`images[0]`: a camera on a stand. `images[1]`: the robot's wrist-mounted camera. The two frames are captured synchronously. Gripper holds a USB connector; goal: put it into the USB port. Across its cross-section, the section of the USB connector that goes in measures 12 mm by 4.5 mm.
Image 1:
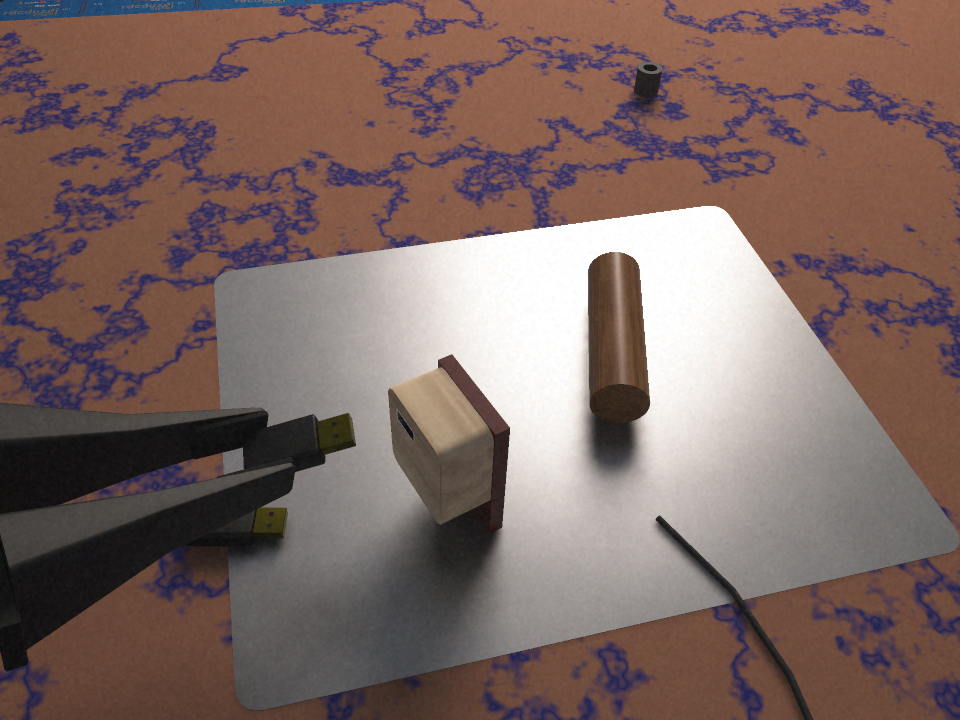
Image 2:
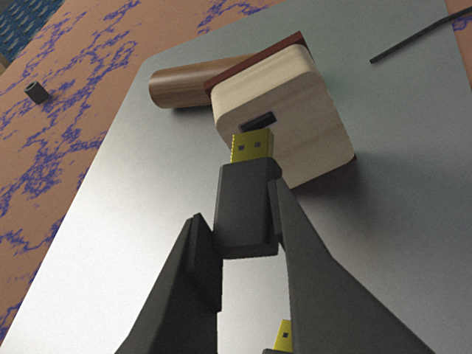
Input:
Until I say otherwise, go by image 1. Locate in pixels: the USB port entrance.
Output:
[405, 425]
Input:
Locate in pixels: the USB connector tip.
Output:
[352, 429]
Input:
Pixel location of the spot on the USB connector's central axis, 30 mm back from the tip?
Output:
[271, 452]
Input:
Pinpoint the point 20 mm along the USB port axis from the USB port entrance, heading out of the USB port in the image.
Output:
[356, 447]
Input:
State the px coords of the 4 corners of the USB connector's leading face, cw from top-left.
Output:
[348, 412], [352, 418], [356, 446], [352, 439]
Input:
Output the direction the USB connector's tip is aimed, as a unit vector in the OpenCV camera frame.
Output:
[0.96, -0.27, -0.02]
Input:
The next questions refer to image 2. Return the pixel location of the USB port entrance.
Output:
[258, 123]
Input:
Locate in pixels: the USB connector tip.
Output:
[253, 134]
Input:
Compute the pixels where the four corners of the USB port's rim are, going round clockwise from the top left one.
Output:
[239, 126], [271, 110], [277, 121], [246, 136]
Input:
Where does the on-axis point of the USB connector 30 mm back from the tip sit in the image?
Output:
[246, 223]
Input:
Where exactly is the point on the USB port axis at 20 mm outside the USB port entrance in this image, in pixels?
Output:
[267, 157]
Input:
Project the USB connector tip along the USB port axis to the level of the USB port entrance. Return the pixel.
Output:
[245, 101]
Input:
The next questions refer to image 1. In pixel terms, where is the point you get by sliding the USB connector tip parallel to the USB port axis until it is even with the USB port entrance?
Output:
[404, 406]
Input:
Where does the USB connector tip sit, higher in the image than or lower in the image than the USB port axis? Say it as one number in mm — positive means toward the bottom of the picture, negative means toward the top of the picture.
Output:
-6
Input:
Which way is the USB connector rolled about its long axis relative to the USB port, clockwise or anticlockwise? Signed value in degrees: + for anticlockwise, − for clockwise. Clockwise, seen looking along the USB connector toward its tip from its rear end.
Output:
-2
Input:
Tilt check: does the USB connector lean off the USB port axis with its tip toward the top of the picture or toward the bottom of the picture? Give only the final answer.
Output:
Down
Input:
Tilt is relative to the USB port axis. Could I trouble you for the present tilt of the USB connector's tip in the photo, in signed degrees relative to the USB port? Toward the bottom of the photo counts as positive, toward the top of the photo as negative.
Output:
+8°
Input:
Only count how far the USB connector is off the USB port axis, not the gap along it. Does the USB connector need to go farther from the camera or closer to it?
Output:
Farther from the camera, by 9 mm.
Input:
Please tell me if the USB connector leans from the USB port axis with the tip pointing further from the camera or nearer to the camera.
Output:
Nearer
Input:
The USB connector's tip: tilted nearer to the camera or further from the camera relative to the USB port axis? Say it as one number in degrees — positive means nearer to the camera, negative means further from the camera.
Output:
22
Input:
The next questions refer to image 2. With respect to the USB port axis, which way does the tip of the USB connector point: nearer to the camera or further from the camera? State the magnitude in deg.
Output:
Nearer, 18°
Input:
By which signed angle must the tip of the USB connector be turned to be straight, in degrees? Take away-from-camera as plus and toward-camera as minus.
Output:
+18°
